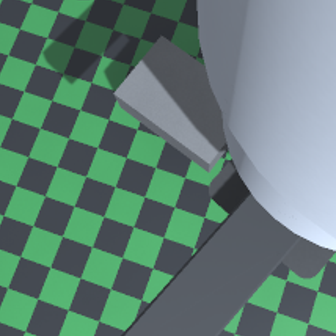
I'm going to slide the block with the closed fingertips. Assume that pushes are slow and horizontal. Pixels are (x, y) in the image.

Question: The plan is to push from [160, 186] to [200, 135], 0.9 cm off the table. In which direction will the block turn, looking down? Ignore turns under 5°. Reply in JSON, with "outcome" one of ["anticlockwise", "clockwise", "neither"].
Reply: {"outcome": "anticlockwise"}
